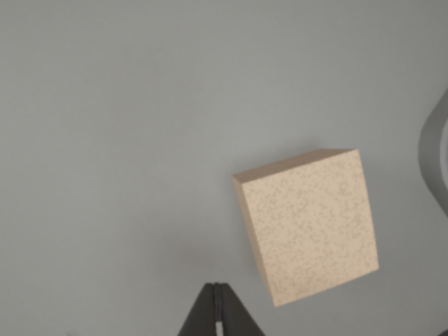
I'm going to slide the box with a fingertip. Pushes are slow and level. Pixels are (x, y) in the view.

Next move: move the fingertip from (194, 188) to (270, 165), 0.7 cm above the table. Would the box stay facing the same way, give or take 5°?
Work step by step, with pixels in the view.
In the view, it goes mostly right.
The center of mass is at (302, 219). Projected to the push's height, it's at (292, 212).
The push's line passes above the center of mass.
Pushing right, above the center of mass, turns it clockwise.
Answer: No
